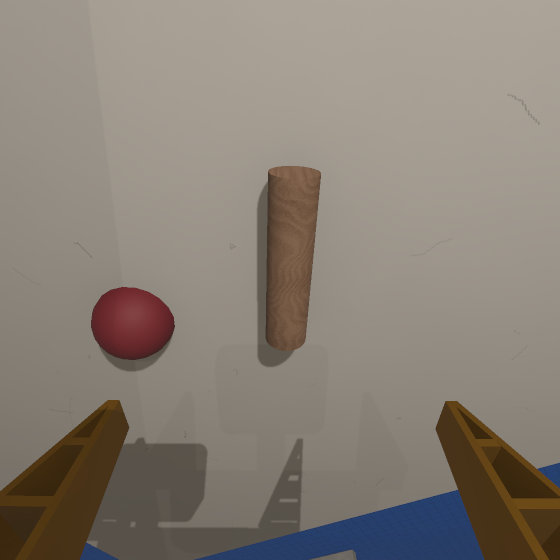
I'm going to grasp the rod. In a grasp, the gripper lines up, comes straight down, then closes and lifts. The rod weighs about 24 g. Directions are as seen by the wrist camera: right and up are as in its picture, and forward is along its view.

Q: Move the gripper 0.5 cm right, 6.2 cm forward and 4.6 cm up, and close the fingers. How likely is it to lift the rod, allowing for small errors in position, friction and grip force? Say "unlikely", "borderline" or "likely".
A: borderline
